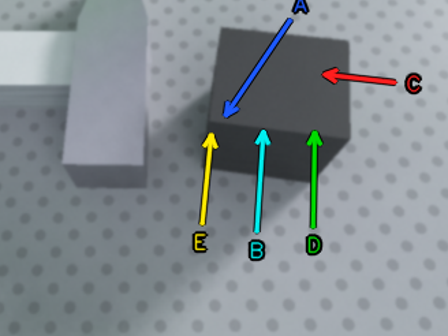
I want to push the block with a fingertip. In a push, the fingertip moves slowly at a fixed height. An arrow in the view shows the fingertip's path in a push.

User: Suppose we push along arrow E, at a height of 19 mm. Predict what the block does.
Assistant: It slides, and turns clockwise by about 20° (seen from above).

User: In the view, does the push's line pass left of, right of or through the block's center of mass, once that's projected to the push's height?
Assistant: Left of it

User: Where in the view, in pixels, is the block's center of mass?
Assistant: (268, 109)

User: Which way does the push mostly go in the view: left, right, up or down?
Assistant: up

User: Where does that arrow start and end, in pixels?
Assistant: From (202, 223) to (211, 135)
